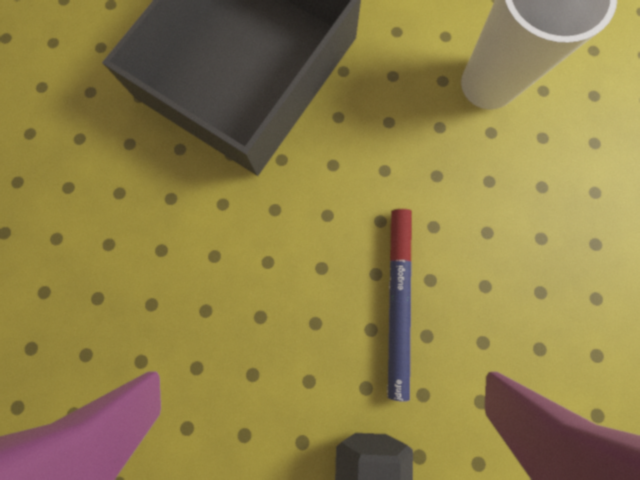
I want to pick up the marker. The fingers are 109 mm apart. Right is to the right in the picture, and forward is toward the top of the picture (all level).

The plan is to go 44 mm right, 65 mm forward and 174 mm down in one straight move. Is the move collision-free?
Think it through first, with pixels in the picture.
Path of the gripper's tip: (322, 392) to (374, 259)
Height above the table: 160 mm to -13 mm
After 174 mm, a finger hits the table at (302, 271).
Answer: No
